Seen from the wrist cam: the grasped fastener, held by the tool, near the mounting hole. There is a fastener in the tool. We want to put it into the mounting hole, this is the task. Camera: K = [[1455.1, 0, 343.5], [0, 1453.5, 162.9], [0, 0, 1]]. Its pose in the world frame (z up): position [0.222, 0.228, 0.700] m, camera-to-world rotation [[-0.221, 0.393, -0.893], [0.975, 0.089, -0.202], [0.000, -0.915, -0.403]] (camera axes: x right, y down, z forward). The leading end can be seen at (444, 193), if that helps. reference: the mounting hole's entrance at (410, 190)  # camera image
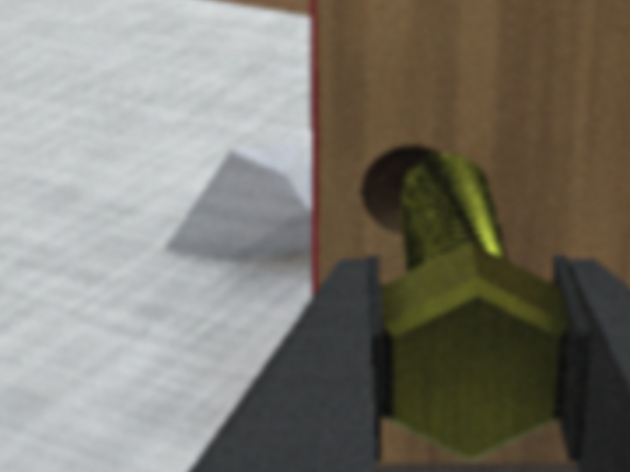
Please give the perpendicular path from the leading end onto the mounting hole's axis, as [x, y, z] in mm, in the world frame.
[1.0, -4.2, -0.3]
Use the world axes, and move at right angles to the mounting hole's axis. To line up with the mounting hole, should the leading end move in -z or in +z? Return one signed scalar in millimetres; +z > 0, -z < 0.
0
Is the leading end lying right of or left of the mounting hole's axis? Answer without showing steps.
Right
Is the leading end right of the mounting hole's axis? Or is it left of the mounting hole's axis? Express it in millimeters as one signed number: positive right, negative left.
4
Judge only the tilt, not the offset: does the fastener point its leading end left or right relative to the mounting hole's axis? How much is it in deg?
0°
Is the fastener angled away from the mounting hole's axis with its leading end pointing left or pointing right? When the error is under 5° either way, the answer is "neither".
neither
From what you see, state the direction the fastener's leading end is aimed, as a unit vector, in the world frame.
[-0.98, -0.22, -0.03]
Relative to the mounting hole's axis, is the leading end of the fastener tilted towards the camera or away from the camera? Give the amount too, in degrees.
1° away
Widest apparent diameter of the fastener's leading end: 88 px
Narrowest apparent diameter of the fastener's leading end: 80 px
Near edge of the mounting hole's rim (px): (404, 145)
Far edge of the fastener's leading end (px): (450, 233)
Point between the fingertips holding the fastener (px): (464, 314)
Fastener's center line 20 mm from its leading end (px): (455, 261)
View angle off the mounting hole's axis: 25°
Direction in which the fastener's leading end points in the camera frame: [0.00, -0.38, 0.93]
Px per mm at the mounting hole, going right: 7.6
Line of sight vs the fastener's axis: 24°
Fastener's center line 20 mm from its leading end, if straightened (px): (457, 265)
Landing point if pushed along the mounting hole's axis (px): (444, 188)
